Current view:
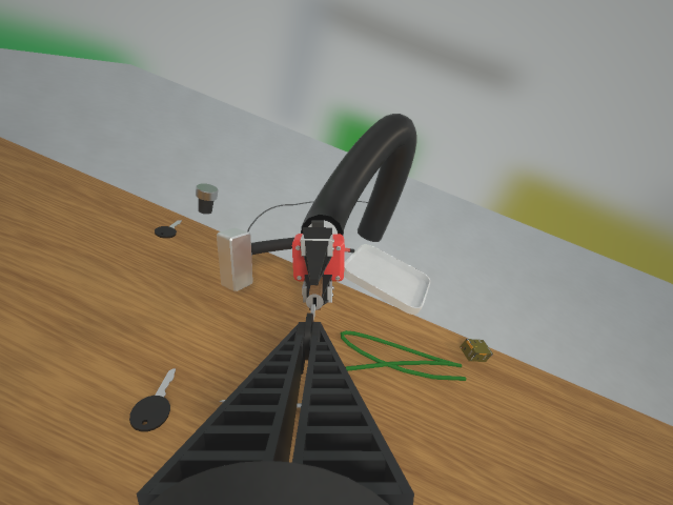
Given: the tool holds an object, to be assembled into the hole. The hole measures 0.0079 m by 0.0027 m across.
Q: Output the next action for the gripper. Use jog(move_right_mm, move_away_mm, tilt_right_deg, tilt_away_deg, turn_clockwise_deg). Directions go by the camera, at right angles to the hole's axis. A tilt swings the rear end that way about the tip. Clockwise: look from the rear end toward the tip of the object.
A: jog(0.1, 0.1, 0, 0, 0)
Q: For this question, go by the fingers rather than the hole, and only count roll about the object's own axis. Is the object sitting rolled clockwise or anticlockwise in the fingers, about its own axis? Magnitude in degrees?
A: Can't tell exactly from this view: probably between 8° clockwise and 20° anticlockwise. A closer look or another angle would help.
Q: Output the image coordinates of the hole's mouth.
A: (314, 302)
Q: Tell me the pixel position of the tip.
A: (313, 307)
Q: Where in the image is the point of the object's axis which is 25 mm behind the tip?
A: (311, 323)
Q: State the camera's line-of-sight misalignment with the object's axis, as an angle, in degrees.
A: 26
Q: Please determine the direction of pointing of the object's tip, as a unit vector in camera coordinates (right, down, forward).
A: [-0.01, -0.26, 0.97]
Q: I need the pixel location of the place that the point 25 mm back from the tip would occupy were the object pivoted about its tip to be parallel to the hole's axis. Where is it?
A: (311, 323)
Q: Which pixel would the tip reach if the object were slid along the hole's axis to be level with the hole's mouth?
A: (314, 301)
